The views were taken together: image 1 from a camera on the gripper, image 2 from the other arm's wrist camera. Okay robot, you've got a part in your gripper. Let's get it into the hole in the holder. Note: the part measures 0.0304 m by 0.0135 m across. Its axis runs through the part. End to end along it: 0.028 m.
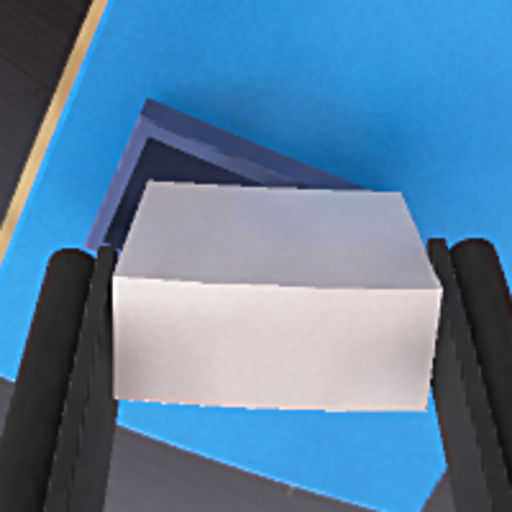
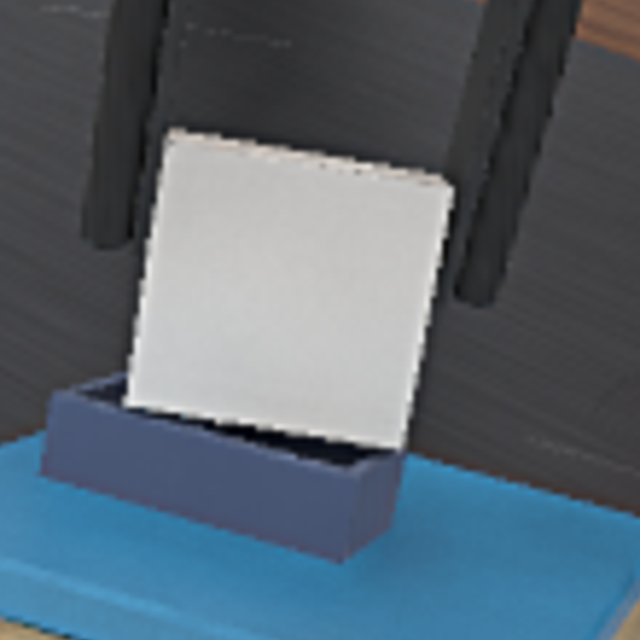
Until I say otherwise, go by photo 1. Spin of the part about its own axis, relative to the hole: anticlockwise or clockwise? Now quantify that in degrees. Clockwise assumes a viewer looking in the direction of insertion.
Anticlockwise, 21°
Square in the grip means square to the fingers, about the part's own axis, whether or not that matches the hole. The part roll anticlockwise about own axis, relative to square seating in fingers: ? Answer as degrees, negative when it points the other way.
-4
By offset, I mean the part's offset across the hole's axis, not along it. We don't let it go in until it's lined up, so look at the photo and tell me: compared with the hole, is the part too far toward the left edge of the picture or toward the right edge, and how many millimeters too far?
Toward the right edge, 3.2 mm
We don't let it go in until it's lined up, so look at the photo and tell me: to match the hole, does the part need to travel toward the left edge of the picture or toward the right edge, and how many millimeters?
Toward the left edge, 3.2 mm
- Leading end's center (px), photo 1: (271, 239)
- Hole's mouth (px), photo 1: (245, 240)
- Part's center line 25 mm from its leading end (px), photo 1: (274, 333)
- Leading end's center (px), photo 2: (263, 414)
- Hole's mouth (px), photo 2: (233, 420)
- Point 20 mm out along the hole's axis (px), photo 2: (267, 242)
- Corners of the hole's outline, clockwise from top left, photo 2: (75, 393), (131, 377), (387, 446), (347, 468)
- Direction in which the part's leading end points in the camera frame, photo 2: [-0.17, 0.94, 0.30]
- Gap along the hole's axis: 0.0011 m
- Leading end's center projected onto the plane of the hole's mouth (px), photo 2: (261, 424)
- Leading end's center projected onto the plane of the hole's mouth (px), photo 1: (271, 235)
